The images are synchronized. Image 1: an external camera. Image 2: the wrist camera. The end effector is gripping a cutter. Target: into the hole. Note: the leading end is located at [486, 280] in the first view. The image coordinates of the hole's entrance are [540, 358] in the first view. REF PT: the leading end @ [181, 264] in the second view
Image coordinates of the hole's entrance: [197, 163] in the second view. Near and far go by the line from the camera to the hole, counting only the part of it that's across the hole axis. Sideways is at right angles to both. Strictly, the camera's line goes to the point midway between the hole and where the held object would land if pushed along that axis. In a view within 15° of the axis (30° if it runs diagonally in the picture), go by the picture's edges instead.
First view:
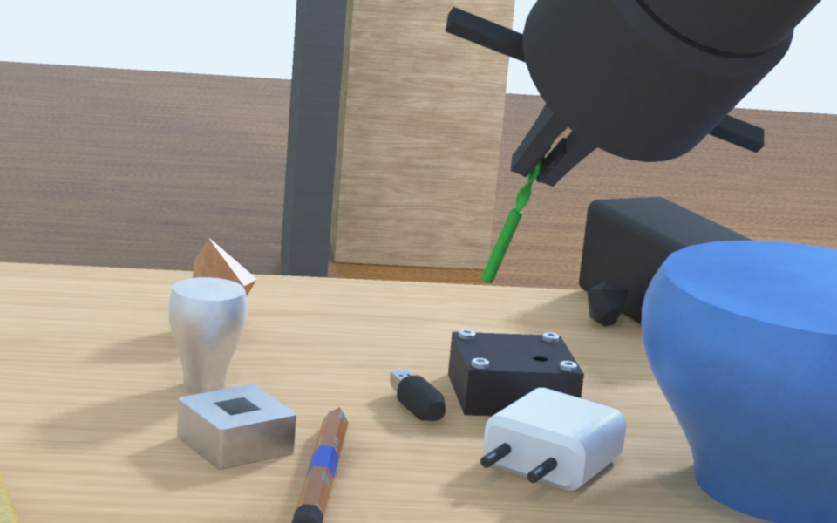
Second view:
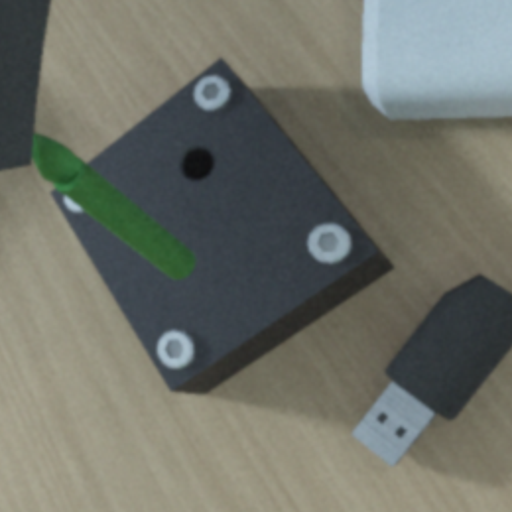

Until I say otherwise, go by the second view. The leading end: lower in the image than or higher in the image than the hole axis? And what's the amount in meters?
lower, 0.0164 m
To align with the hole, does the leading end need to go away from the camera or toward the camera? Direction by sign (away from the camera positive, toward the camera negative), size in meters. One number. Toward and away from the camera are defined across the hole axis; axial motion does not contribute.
0.0195
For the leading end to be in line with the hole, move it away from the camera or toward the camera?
away
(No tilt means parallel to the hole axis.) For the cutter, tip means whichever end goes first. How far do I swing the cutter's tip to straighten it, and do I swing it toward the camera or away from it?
16.0°, away from the camera
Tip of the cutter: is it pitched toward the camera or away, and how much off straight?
Toward, 16.0°
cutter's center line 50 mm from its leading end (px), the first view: [535, 170]
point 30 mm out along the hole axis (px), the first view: [548, 289]
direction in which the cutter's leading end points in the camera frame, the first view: [-0.38, 0.89, 0.24]
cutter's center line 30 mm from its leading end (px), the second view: [74, 178]
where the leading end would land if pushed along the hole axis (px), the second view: [238, 289]
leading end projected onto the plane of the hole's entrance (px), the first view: [479, 350]
